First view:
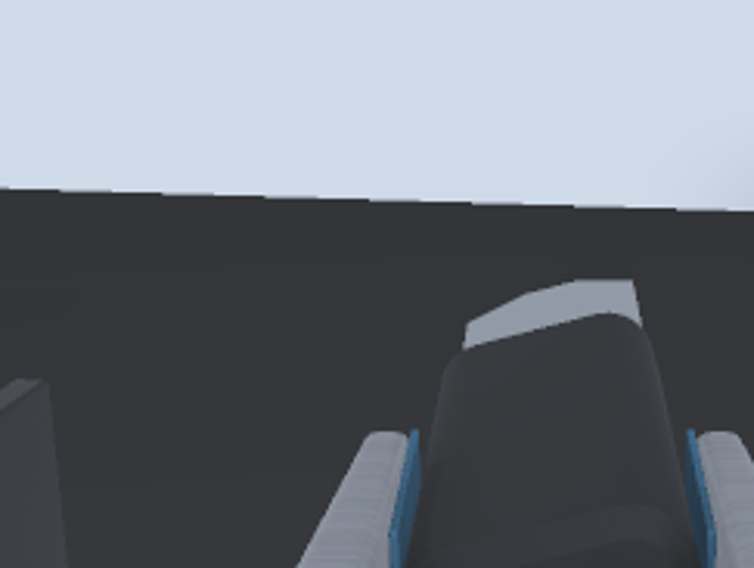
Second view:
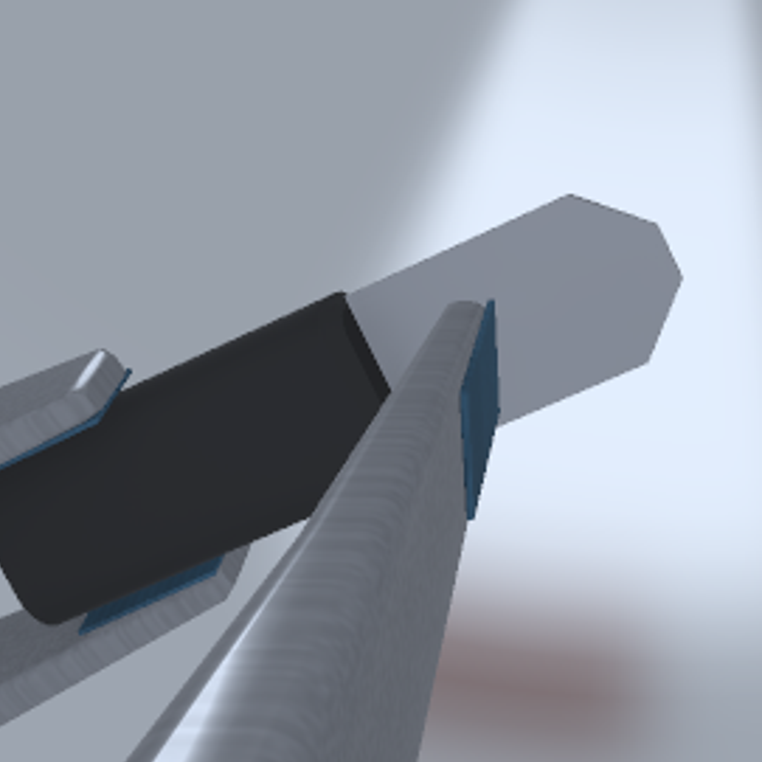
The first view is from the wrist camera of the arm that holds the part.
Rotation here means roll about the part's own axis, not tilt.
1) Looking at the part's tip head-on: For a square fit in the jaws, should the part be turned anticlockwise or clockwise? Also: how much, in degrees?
15° anticlockwise

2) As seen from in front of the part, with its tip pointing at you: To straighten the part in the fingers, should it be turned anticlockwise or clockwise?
Anticlockwise

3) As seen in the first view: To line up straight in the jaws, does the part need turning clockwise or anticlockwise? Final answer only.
Clockwise

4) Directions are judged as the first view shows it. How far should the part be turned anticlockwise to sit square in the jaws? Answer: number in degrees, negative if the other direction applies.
-15
